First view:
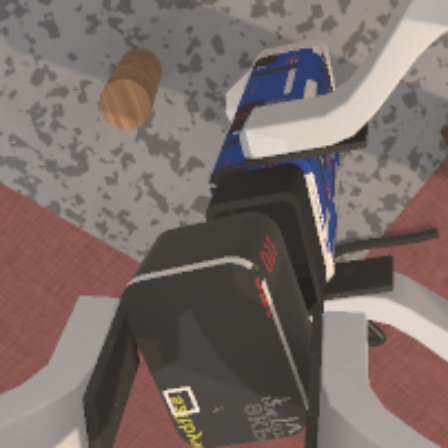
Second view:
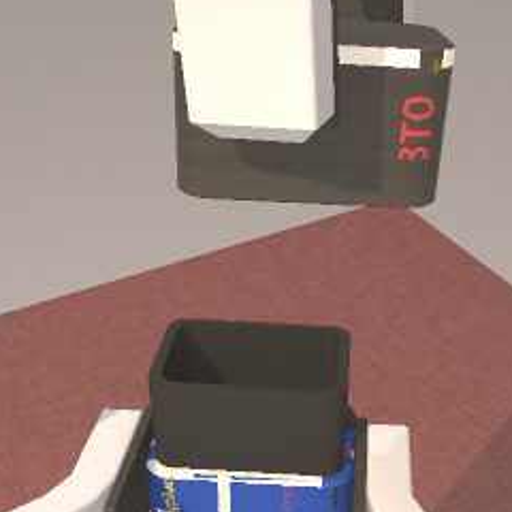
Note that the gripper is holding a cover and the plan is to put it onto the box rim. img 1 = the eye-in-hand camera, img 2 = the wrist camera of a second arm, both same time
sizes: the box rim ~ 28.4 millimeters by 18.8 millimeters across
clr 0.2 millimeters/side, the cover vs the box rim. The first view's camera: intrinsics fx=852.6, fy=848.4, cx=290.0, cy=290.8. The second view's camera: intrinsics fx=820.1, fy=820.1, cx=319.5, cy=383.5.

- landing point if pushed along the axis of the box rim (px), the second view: (302, 355)
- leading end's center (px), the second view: (306, 177)
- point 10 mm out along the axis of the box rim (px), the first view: (261, 287)
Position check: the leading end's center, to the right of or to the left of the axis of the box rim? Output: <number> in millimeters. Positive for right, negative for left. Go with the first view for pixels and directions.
-3.2
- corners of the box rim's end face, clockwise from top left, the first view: (202, 206), (296, 189), (326, 314), (238, 327)
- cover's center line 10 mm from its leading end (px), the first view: (226, 334)
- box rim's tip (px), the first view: (266, 262)
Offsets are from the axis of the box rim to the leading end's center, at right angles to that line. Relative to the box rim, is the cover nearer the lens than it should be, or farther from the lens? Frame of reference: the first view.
Nearer
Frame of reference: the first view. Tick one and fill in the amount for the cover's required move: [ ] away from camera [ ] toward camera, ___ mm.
Away from camera, 6.5 mm
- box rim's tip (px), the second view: (253, 354)
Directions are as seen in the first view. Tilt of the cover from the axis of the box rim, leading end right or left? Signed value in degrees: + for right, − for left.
4
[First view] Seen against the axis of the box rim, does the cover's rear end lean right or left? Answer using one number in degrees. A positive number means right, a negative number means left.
-4
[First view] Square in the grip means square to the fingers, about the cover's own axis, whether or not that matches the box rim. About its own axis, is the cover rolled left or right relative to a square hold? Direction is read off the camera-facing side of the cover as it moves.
left
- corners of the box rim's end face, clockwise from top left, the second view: (171, 317), (351, 327), (348, 396), (143, 384)
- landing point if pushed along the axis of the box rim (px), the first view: (256, 230)
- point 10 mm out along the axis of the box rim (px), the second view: (252, 294)
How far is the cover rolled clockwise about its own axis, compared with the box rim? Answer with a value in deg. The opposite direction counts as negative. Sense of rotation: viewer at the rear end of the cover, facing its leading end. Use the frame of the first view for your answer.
-4
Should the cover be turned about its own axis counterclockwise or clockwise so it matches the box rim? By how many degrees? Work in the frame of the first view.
4° clockwise
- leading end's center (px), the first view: (239, 302)
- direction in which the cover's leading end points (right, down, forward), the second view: [-0.06, 0.86, 0.51]
